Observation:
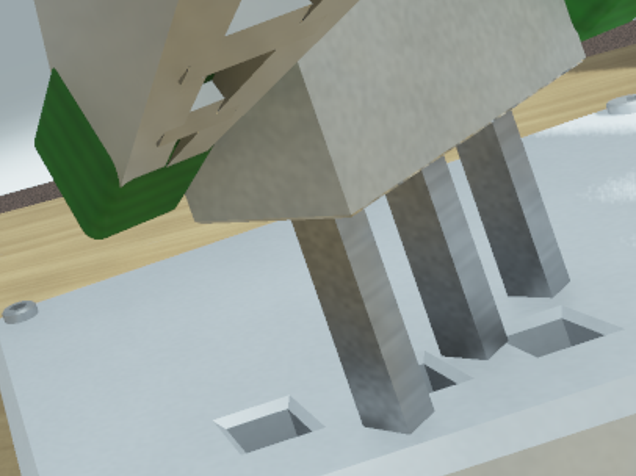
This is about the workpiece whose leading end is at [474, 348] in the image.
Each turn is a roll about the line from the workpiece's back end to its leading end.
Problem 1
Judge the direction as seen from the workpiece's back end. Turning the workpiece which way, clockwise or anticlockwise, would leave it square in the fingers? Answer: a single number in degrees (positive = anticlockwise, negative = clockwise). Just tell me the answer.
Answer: -20
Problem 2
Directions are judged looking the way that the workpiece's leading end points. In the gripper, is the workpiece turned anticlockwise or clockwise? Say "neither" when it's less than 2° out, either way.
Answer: anticlockwise
